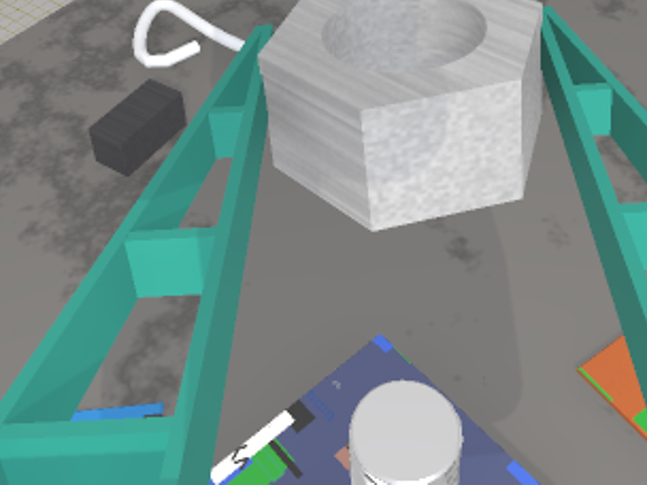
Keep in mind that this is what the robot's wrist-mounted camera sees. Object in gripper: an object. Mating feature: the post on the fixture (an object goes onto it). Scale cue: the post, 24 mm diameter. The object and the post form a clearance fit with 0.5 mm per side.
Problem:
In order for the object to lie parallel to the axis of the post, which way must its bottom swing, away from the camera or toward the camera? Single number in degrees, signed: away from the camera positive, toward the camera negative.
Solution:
8

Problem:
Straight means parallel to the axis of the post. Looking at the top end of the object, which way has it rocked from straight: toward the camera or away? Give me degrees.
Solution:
Away from the camera, 8°

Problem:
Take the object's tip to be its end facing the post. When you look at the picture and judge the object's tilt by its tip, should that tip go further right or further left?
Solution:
The tip should go further left.

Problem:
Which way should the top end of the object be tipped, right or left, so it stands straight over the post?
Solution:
It should be tipped right.
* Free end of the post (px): (405,429)
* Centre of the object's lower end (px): (411,140)
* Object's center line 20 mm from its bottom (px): (403,30)
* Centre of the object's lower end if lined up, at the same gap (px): (411,141)
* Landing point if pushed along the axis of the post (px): (405,427)
